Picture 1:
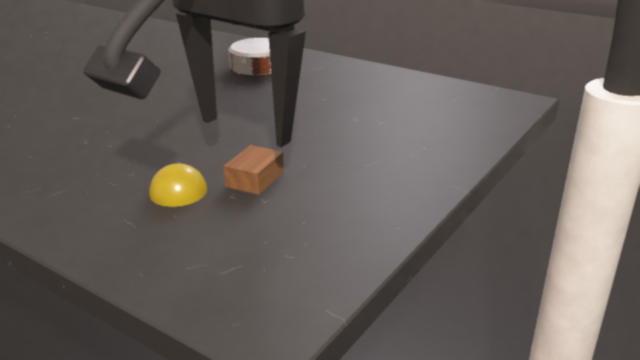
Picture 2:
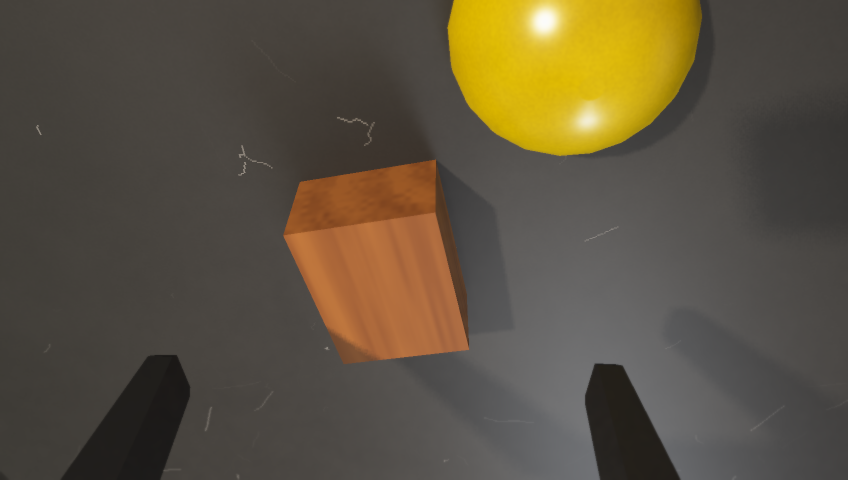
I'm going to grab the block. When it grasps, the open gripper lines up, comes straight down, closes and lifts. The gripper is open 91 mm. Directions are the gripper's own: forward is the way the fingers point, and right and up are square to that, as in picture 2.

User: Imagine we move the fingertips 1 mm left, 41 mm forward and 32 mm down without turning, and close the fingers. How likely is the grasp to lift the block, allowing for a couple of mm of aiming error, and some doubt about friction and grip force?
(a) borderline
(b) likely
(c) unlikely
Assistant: b

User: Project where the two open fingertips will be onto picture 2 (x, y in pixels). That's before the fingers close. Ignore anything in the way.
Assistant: [248, 326] and [540, 332]
